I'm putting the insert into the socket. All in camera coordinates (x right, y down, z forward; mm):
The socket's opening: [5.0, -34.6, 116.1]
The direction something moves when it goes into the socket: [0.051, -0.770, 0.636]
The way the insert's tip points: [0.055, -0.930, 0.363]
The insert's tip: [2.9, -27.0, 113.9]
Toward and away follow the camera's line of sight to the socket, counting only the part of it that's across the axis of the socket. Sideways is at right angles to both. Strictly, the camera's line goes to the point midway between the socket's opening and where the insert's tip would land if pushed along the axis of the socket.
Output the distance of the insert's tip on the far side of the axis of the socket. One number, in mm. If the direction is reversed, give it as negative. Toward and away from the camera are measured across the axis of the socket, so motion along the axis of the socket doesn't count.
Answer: +3.1
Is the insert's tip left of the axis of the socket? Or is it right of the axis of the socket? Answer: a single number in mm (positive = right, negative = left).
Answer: -1.7
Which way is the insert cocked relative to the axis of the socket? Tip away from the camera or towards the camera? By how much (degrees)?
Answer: towards, 18°
